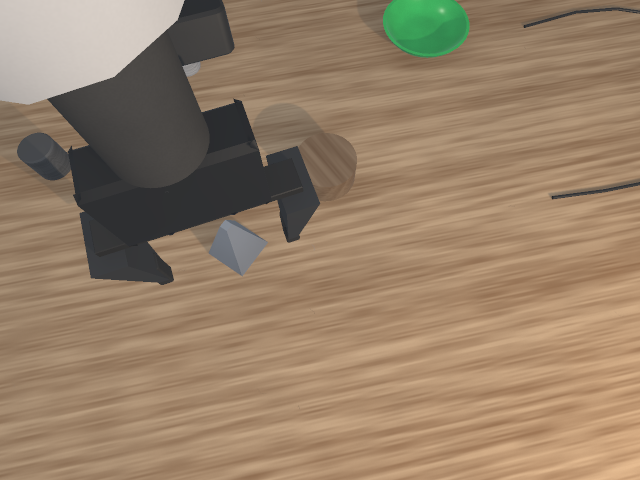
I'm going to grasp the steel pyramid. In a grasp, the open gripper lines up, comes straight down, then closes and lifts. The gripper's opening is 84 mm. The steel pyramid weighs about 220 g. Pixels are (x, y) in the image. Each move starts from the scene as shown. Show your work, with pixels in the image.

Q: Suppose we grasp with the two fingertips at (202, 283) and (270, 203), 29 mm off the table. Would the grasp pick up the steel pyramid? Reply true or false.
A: Way in: clear.
The fingers overlap it by 22 mm from their tips.
Width at the pads: 19 mm
Once gripped, the pads press on it about 15° from head-on.
Weight: about 220 g
Center of mass: (235, 241), 6 mm horizontally from the middle of where it's gripped
The pads can hold that.
Answer: true

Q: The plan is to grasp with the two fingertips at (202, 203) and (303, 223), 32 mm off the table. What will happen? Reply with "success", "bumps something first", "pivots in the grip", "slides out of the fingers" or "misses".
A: Way in: clear.
Between the pads: nothing. They close 5 mm to the side of it.
Answer: misses
